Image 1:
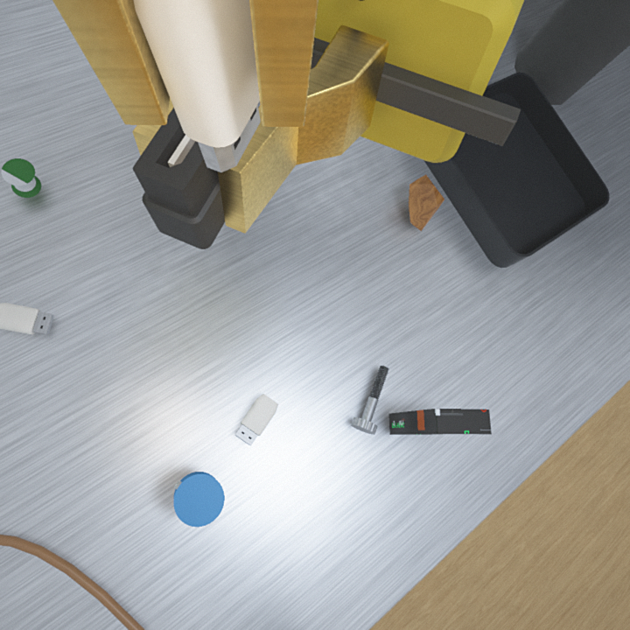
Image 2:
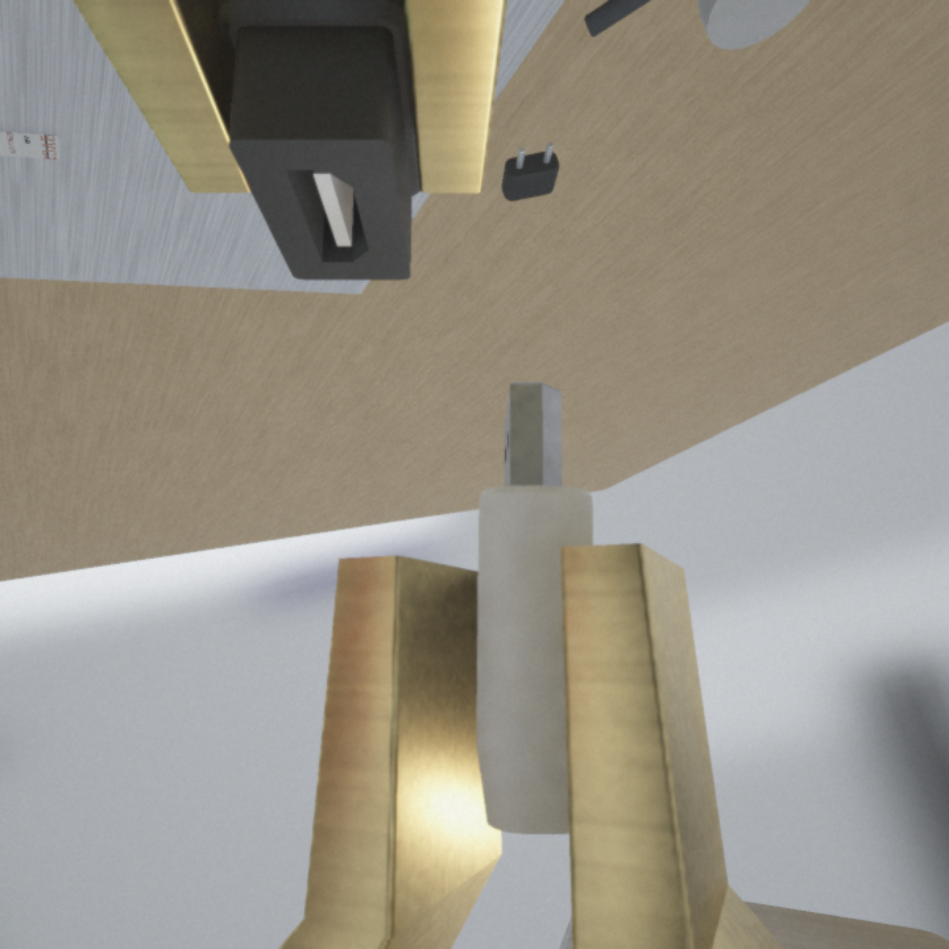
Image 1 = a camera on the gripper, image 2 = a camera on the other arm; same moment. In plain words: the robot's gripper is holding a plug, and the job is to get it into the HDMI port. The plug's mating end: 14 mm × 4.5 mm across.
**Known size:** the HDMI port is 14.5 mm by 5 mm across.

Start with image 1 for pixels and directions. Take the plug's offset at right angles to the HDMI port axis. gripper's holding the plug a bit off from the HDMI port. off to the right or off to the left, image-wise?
to the right
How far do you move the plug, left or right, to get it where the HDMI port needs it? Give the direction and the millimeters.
10.0 mm left
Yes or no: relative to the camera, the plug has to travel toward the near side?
No
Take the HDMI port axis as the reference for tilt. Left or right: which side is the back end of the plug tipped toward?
Left
